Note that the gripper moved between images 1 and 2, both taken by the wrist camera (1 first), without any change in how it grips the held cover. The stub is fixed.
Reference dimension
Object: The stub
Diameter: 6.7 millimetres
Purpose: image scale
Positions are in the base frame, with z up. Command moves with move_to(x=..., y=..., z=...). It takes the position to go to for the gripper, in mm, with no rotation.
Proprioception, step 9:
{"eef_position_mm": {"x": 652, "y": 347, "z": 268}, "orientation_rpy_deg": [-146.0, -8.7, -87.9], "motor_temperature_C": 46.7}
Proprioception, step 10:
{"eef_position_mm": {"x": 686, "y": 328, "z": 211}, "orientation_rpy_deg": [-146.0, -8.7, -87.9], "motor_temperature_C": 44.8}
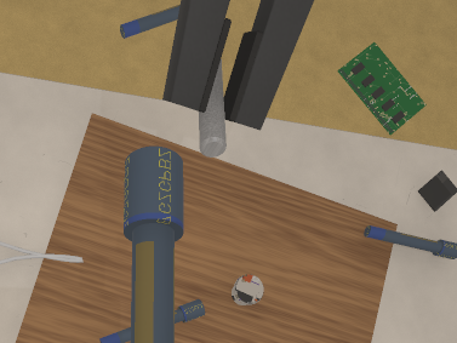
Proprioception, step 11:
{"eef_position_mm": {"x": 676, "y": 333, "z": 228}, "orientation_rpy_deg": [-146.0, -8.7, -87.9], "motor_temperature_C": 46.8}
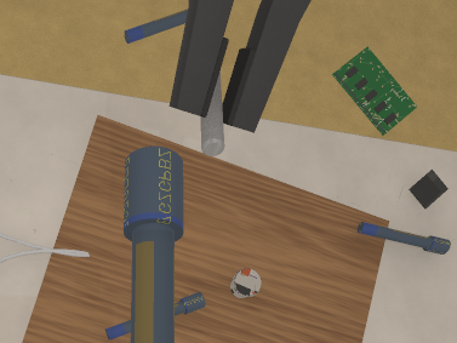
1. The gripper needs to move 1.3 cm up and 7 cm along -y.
move_to(x=676, y=263, z=241)

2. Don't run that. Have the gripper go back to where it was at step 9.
move_to(x=652, y=347, z=268)
